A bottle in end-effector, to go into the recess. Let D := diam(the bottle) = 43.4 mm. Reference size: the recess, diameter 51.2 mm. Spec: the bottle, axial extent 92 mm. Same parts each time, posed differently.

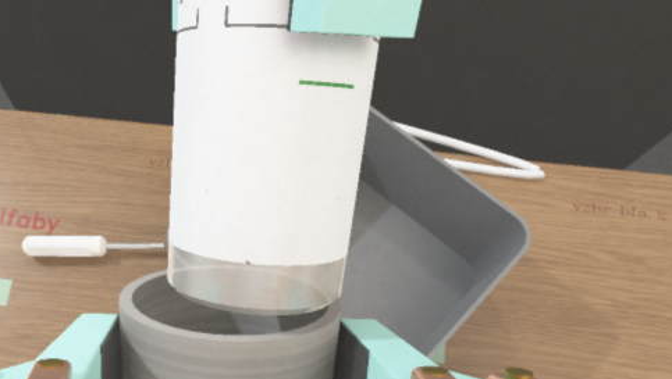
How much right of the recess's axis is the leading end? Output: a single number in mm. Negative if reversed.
+6

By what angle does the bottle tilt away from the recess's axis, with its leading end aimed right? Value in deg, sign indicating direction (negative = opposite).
-2.0

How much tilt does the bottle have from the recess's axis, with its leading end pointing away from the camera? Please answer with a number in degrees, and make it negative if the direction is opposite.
-2.3

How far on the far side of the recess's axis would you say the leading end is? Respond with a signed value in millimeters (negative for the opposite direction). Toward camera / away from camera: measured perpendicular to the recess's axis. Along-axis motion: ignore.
-4
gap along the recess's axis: 4 mm

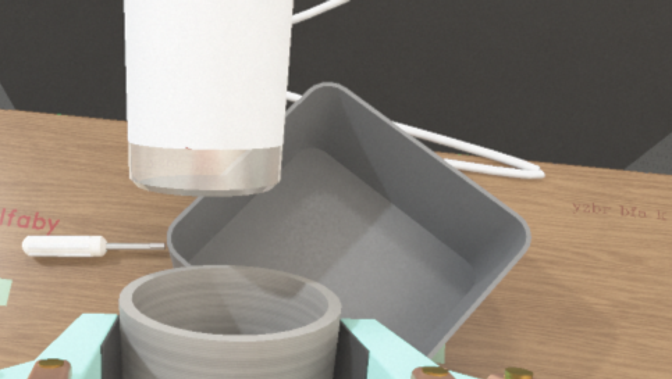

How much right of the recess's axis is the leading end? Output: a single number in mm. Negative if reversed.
-8

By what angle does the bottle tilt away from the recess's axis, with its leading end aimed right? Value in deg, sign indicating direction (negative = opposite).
0.0

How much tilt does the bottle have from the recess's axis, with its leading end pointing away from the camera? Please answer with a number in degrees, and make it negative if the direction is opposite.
0.0

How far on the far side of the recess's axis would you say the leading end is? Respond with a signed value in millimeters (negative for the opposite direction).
+28
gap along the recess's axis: 25 mm

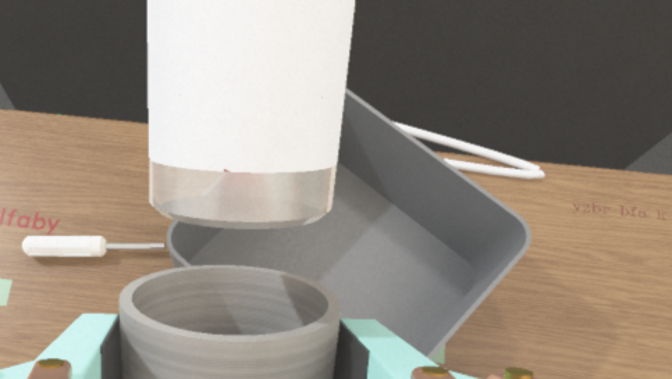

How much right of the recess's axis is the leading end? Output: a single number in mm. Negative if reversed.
+2

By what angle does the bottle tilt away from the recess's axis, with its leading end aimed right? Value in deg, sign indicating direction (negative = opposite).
-0.2

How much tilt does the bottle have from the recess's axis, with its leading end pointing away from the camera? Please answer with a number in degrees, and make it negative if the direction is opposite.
+0.4

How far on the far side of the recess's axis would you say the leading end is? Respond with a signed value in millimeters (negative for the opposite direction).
-3
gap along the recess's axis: 24 mm

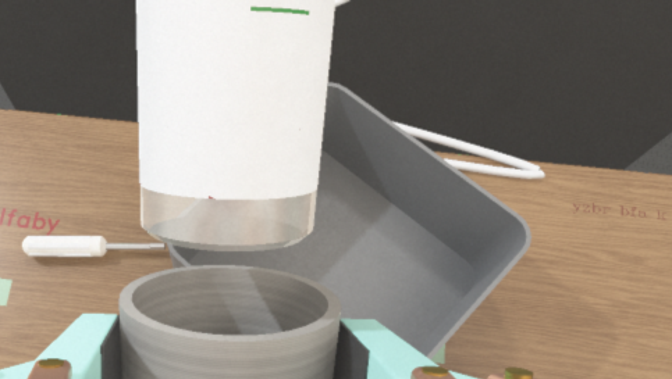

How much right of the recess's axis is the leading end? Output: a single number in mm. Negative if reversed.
-2

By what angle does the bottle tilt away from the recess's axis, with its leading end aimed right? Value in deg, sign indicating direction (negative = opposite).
0.0

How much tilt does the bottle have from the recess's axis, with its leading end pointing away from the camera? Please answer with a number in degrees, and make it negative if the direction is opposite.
0.0

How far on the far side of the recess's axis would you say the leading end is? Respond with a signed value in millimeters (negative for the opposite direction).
+2
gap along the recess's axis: 17 mm

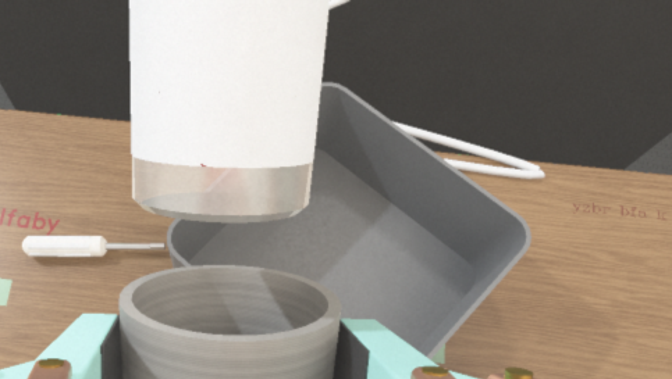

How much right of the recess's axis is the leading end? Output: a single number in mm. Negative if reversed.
-3

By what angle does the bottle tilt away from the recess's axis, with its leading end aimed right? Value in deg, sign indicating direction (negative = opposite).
-0.6

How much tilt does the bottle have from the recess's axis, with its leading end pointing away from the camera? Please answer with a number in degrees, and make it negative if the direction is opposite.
-0.3

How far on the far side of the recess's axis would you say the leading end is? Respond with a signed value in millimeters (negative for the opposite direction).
+1
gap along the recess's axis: 24 mm

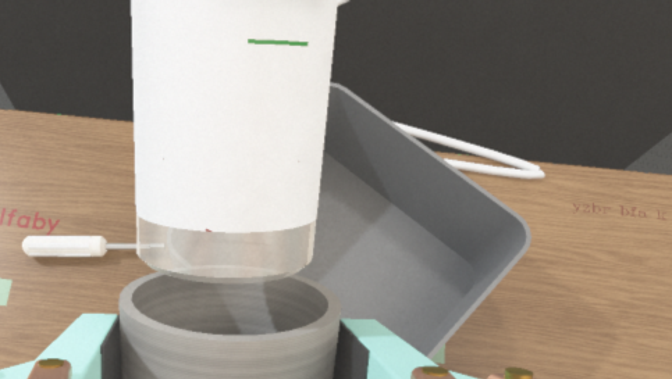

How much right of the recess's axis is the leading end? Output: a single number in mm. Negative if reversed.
-2

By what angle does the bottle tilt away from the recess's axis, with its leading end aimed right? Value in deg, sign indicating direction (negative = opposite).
0.0

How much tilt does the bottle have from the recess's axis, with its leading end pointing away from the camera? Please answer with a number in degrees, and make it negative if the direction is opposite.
0.0

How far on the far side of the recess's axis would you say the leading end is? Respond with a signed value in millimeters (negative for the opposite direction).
-3
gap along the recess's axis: 11 mm

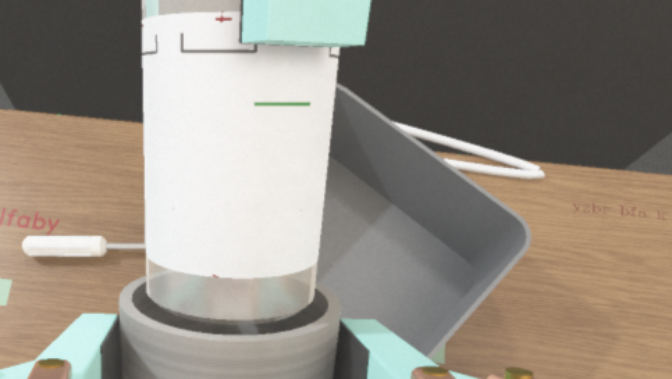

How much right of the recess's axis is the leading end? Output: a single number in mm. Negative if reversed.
0

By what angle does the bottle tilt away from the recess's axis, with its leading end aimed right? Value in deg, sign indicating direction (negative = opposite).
0.0

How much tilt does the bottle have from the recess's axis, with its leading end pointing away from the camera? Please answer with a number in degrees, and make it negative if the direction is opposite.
0.0

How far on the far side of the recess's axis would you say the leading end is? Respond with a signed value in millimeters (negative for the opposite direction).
0
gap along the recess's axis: 0 mm
